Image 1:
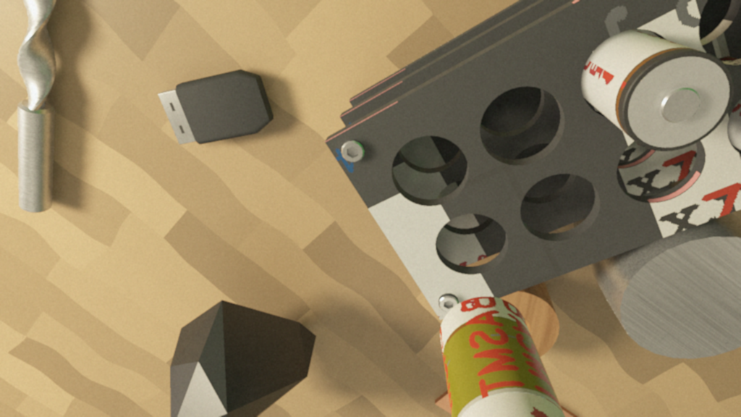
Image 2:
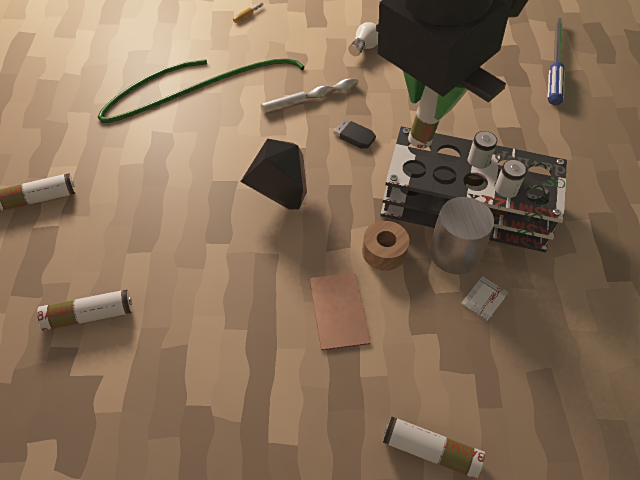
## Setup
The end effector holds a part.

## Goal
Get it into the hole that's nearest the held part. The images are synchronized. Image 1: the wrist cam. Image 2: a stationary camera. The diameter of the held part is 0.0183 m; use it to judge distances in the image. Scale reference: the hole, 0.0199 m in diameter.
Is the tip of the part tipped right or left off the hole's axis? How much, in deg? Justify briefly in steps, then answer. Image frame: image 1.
Tip at (482, 331)
20 mm back along its center line: (502, 402)
If it were straight, that would be at (493, 408)
The difference has a component of 9.5 px right
At about 5.78 px/mm, that's 9.5 / 5.78 = 1.6 mm
Its back end leans asin(1.6 / 20) = 5° that way, so its tip points left
=> left, 5°
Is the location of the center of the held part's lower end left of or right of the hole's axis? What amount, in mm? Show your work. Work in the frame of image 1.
Tip at (482, 331), hole at (471, 245)
Gap along the axis ≈ 33.6 mm
Pushed straight in, it lands at (470, 247)
Its miss has a component of 1.1 px left
Scale that way ≈ 3.66 px/mm
Offset = 1.1 / 3.66 = 0.3 mm
=> left, 0.3 mm
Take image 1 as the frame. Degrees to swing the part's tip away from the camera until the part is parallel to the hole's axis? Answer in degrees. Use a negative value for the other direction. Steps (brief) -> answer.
If it were straight, the part would be seen about 42° from end-on
It's seen about 39° from end-on
Its back end leans 42 - 39 = 3° toward the camera, so its tip points away from the camera
=> -3
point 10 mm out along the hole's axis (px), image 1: (474, 265)
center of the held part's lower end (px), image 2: (419, 140)
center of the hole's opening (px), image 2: (414, 168)
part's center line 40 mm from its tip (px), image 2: (433, 101)
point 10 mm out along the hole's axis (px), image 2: (416, 160)
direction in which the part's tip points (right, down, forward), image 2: [-0.12, 0.58, 0.80]
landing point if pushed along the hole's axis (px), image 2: (413, 169)
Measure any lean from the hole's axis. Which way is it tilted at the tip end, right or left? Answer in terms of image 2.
left
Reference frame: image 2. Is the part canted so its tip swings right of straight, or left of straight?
Left
